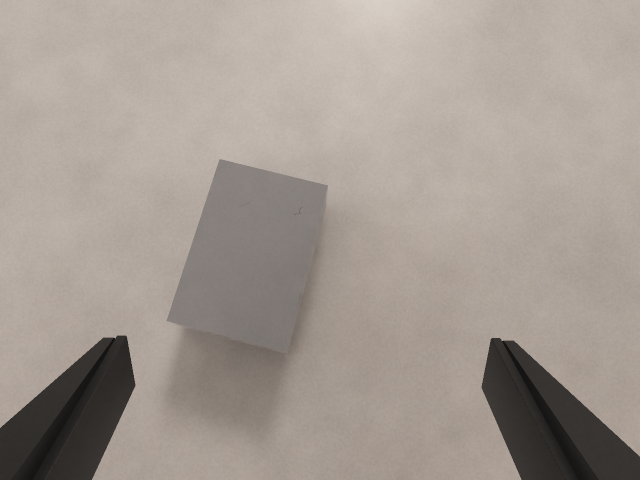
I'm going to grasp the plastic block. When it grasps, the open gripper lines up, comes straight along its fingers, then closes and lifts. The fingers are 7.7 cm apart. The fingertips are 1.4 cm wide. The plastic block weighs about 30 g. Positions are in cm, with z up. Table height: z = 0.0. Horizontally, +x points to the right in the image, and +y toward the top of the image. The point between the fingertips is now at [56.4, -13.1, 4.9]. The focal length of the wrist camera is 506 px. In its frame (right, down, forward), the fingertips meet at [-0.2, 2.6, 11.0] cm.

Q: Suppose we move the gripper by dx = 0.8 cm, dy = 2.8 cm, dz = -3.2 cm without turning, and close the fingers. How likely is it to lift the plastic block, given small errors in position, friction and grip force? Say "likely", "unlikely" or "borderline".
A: unlikely

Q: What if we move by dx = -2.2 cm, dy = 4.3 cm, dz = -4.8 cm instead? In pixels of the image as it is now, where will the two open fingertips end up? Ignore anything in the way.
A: [127, 229] and [360, 231]

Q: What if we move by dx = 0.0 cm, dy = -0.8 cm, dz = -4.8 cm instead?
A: [182, 391] and [435, 392]
